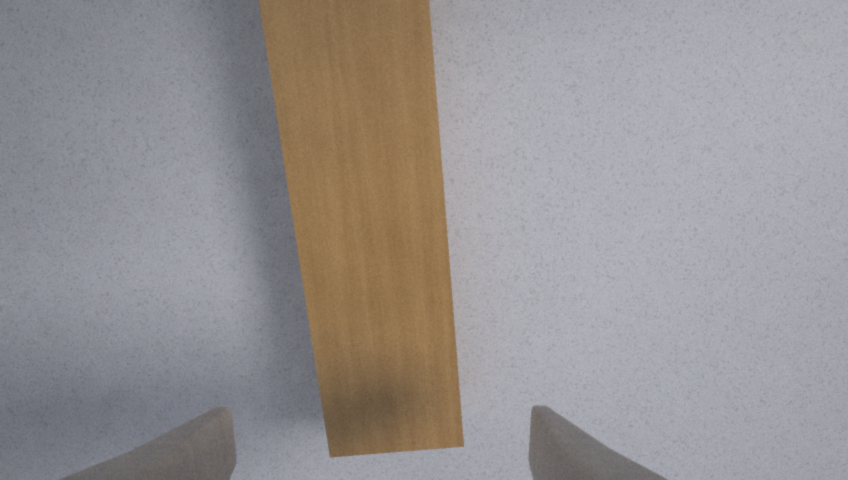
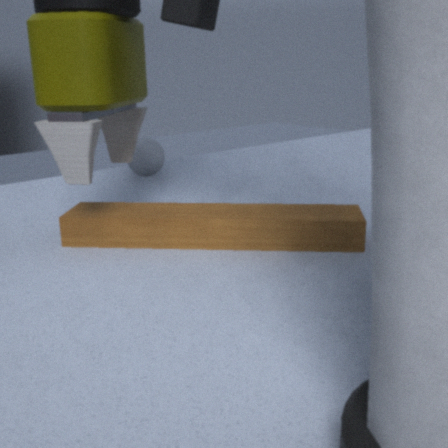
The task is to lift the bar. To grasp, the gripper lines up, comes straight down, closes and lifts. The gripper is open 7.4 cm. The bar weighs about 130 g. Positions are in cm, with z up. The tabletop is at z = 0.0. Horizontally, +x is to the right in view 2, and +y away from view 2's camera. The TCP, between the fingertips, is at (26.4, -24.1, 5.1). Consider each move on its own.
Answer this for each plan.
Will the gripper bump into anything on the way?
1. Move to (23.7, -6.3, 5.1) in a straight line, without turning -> No.
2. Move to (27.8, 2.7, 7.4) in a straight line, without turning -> No.
